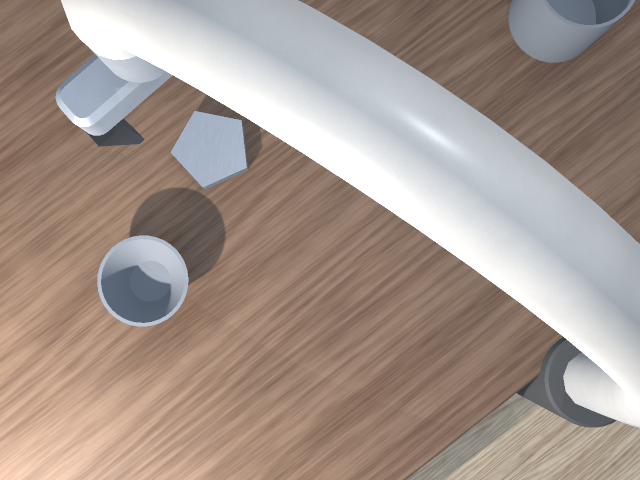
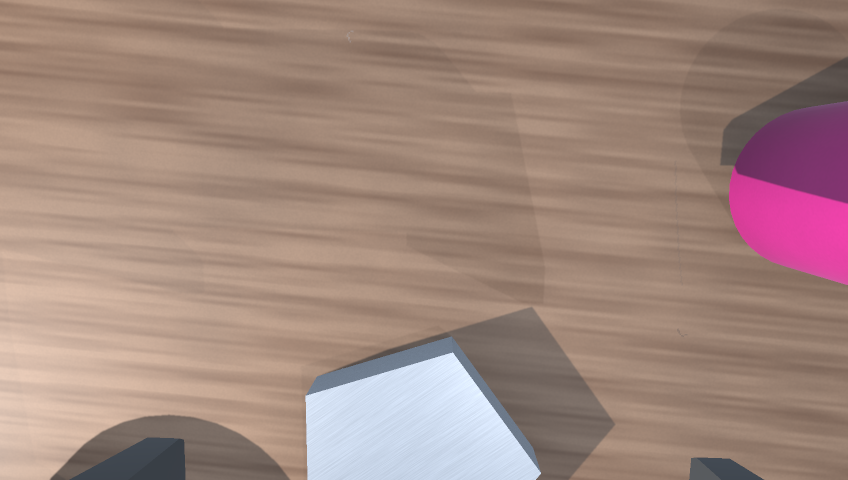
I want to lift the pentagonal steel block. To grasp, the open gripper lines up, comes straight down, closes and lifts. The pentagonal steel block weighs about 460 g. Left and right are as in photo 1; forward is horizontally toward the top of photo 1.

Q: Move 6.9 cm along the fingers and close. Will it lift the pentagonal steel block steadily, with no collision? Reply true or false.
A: false
